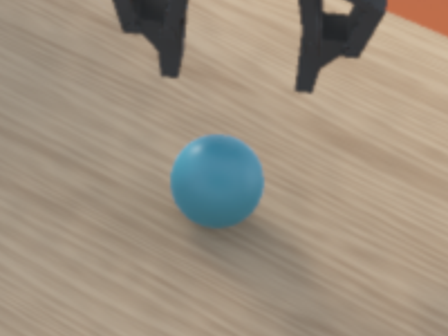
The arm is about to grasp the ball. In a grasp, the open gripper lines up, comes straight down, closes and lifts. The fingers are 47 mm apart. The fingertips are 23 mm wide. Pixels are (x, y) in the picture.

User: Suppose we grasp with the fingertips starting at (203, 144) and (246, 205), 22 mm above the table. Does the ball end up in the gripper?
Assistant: Yes.
